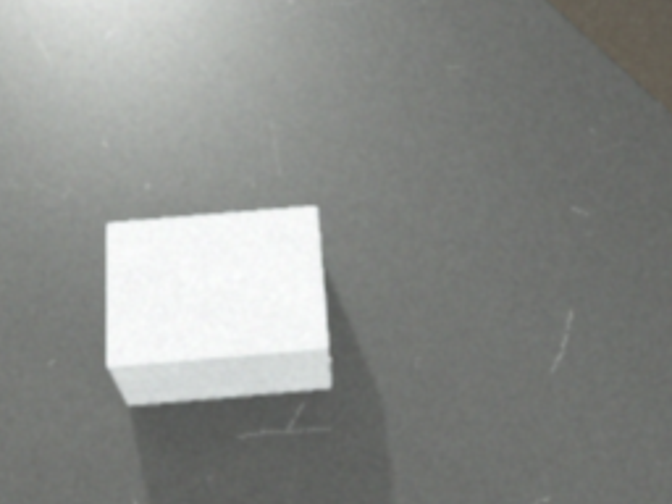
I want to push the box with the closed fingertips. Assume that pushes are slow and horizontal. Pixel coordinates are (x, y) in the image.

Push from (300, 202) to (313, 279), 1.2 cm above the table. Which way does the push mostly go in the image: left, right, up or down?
down

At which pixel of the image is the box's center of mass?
(221, 307)

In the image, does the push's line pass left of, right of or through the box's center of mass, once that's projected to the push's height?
Right of it

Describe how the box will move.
It slides, and turns clockwise by about 25° (seen from above).
